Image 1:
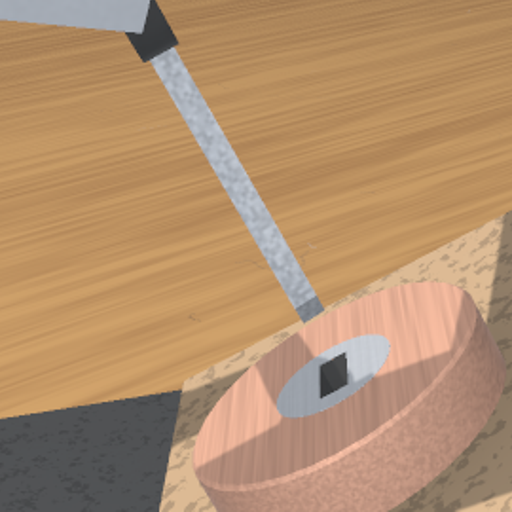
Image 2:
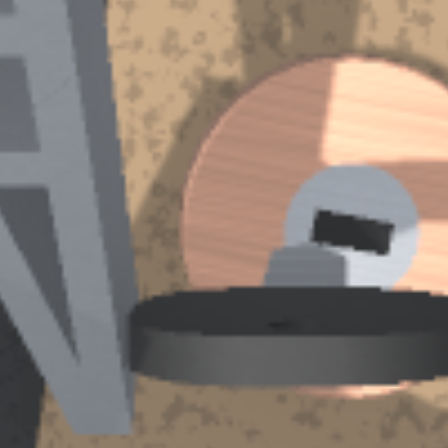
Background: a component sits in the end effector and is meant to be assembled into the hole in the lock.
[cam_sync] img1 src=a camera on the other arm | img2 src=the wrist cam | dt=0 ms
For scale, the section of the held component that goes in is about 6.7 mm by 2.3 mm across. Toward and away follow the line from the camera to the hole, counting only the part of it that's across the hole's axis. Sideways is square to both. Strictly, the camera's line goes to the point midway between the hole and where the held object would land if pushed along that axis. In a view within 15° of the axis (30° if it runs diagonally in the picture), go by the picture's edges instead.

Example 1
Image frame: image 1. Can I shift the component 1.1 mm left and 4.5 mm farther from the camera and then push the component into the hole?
Not yet. Tilt the component's rear end 6° farther from the camera, pivoting on its leading end. Roll it 11° clockwise, as seen from its rear end. Then make that move, and push it straight in.
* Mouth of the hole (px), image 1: [333, 374]
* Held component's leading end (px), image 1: [312, 312]
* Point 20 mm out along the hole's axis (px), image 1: [240, 207]
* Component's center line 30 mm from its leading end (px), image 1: [161, 52]
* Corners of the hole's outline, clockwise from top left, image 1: [319, 365], [346, 351], [348, 384], [320, 399]
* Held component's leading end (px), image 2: [311, 257]
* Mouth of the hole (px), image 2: [352, 232]
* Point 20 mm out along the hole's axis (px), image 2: [377, 262]
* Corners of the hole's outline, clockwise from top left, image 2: [316, 208], [394, 223], [387, 256], [310, 241]
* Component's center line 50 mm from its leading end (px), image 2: [296, 350]
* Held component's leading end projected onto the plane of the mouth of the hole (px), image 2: [303, 245]
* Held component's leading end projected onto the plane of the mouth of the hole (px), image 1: [352, 385]
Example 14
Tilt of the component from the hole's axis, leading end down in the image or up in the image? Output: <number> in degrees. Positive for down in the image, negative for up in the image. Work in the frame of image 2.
+1
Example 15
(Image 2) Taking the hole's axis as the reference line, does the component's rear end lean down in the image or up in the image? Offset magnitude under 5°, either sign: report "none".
none
